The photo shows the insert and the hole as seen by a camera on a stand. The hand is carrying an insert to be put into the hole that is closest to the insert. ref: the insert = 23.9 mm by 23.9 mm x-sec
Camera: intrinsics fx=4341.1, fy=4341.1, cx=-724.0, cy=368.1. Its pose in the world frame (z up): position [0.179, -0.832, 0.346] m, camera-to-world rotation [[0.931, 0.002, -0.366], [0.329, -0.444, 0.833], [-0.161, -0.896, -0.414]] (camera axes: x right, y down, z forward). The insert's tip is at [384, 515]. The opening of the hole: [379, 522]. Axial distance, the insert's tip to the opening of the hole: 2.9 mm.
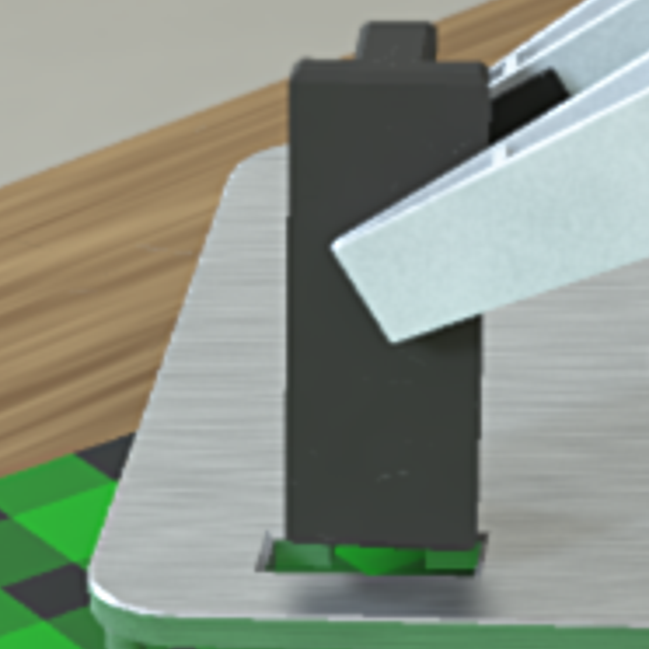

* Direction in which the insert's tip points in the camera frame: [0.07, 0.93, 0.36]
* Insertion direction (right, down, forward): [0.16, 0.90, 0.41]
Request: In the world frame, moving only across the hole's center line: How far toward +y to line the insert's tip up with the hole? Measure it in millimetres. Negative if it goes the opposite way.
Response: 3.4
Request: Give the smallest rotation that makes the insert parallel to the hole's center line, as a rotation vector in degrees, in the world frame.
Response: [5, -3, 0]
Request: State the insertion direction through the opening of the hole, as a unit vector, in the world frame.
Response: [0.00, 0.00, -1.00]
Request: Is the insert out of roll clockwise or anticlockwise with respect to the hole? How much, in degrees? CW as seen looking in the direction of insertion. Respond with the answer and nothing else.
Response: 3.2° anticlockwise
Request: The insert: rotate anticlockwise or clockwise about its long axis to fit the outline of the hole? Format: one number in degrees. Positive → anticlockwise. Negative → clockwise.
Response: -3.2
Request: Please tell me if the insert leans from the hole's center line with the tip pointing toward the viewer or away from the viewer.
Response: Toward
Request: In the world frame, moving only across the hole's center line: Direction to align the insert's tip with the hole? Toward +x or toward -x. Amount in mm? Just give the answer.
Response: 1.2 mm -x
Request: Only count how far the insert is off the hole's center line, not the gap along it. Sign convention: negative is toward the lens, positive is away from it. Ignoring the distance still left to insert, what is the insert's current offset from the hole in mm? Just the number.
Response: -3.5
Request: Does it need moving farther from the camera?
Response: Yes.
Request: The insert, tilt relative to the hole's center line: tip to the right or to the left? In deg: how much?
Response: 4.2° left
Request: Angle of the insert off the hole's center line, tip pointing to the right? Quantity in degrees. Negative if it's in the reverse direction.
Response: -4.2
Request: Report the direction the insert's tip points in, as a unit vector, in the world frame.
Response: [-0.06, -0.09, -0.99]
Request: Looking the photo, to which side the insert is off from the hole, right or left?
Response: Right
